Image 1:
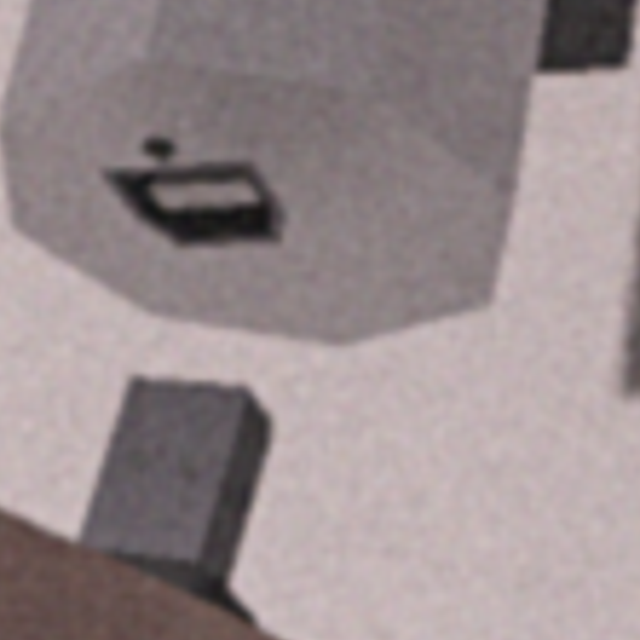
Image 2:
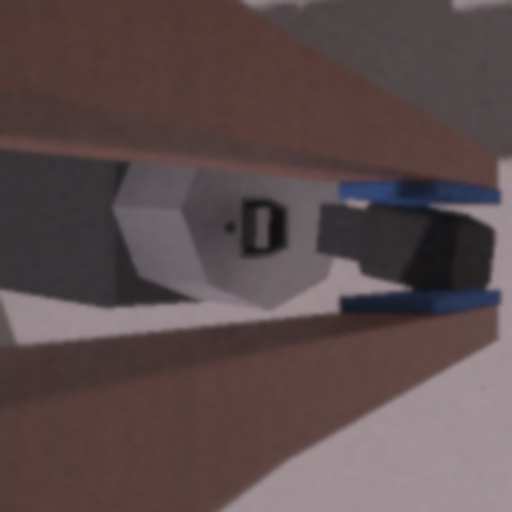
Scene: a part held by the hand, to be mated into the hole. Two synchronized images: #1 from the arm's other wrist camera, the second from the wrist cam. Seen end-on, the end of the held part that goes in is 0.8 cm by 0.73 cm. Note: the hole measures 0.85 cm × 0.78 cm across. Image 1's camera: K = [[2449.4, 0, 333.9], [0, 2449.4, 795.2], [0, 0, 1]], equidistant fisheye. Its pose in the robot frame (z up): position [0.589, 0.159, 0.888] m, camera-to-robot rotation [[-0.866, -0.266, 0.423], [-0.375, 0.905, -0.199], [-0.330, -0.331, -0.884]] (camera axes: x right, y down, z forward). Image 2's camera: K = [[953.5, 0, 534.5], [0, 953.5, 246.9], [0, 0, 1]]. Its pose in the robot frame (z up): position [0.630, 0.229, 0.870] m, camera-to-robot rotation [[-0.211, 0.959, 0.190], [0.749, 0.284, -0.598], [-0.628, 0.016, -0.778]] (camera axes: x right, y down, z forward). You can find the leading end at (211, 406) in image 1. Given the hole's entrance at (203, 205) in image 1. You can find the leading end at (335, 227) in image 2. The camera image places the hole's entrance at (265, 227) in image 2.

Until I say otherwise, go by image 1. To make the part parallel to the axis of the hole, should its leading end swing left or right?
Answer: Left

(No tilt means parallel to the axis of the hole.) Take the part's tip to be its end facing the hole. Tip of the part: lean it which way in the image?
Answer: Left

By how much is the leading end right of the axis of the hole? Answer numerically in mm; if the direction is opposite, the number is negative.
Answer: +3.0

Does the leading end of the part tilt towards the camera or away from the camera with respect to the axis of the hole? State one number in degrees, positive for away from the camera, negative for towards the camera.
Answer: -2

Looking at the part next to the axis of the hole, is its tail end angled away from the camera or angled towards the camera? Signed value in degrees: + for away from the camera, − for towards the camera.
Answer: +2

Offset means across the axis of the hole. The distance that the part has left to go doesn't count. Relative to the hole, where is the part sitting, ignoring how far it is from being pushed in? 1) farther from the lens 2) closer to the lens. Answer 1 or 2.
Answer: 1

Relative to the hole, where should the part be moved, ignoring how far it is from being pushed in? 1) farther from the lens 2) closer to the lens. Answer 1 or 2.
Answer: 2
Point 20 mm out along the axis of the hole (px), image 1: (139, 504)
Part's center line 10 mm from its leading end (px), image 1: (165, 556)
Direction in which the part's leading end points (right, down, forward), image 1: [0.25, -0.93, 0.26]
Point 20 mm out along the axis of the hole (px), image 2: (344, 232)
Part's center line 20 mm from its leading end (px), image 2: (420, 246)
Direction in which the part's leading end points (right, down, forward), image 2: [-0.77, -0.15, 0.62]
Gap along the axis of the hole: 10.8 mm
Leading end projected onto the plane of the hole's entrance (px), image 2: (293, 225)
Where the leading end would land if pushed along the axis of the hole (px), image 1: (242, 253)

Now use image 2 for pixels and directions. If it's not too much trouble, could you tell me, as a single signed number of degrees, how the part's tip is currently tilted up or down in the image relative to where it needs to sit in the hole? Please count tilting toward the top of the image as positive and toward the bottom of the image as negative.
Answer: +6°

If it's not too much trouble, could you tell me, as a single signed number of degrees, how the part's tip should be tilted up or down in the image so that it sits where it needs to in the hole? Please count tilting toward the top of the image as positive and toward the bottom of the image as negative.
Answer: -6°
